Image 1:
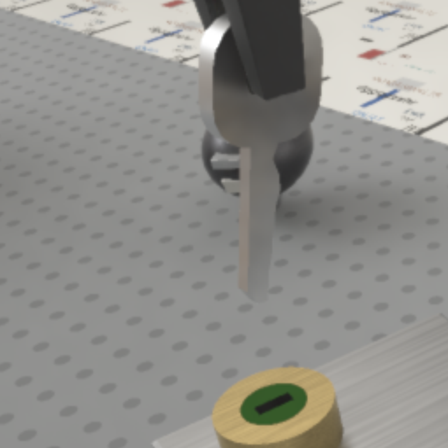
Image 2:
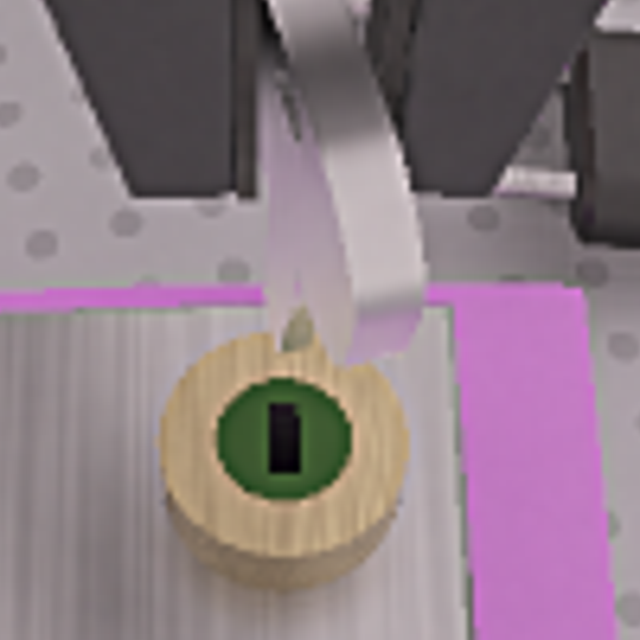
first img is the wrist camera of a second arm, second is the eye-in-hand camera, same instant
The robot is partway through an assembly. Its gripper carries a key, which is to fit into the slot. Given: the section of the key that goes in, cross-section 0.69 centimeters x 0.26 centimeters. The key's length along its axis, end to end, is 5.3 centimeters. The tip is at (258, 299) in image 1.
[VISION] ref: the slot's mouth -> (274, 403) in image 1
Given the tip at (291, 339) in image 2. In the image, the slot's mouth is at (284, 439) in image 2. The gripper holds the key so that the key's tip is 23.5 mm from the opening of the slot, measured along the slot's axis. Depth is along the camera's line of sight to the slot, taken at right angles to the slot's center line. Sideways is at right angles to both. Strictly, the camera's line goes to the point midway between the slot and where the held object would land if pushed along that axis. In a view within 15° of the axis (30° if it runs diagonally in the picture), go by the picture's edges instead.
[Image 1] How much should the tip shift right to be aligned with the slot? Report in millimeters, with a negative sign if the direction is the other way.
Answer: -2.0
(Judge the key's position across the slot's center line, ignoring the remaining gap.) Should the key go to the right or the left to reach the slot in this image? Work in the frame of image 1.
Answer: The left
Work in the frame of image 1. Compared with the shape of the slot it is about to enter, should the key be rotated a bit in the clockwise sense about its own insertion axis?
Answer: Yes
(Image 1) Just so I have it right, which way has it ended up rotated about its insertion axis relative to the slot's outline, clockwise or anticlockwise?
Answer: Anticlockwise
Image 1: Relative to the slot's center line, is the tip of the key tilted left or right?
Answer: Left
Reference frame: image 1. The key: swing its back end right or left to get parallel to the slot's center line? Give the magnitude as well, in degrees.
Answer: Left, 14 degrees
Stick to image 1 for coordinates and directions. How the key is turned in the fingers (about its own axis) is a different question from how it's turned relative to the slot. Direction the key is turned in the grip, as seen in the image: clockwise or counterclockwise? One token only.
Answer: counterclockwise
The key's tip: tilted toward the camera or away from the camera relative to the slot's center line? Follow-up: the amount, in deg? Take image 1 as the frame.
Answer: Toward, 4 degrees
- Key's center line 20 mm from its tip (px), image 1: (260, 197)
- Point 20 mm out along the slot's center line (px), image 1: (251, 319)
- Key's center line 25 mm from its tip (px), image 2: (305, 242)
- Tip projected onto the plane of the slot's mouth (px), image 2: (285, 459)
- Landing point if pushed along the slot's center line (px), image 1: (283, 399)
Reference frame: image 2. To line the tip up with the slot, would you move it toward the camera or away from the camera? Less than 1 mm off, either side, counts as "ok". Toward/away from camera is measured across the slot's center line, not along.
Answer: Away
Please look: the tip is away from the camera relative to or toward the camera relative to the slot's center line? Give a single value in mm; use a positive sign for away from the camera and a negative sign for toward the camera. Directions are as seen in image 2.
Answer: -2.1
